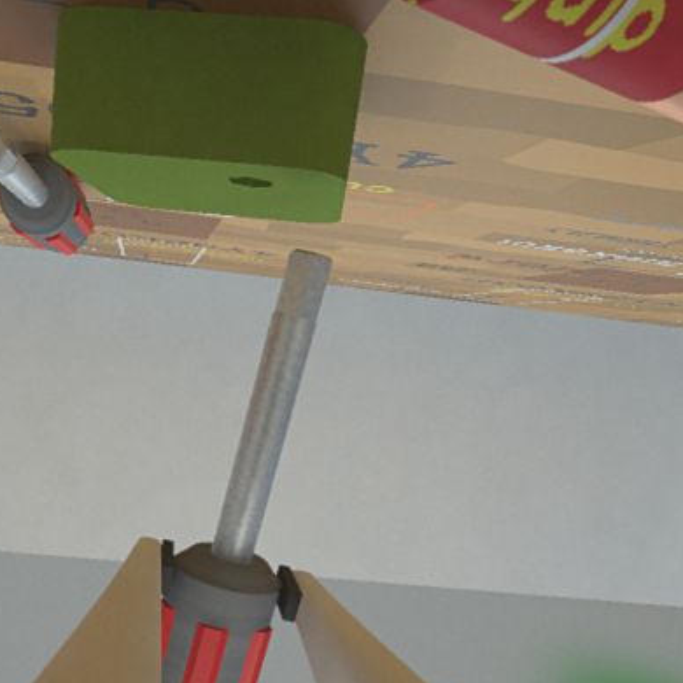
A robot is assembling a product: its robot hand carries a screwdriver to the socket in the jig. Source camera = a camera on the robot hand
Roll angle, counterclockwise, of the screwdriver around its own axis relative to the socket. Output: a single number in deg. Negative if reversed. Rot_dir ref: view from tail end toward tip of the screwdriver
-11

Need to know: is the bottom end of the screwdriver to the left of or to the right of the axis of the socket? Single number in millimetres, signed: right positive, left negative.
11

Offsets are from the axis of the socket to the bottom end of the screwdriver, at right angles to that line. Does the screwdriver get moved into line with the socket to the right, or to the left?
left

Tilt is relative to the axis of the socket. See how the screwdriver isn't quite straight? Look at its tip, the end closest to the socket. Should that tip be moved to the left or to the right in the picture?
Left

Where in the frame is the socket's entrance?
(251, 182)

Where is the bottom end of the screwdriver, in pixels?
(311, 253)

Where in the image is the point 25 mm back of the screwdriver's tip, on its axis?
(271, 406)

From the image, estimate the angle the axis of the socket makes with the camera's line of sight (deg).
80

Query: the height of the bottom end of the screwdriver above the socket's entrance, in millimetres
10

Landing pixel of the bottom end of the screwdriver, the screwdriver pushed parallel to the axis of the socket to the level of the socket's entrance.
(321, 189)

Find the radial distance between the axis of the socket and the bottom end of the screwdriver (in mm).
11
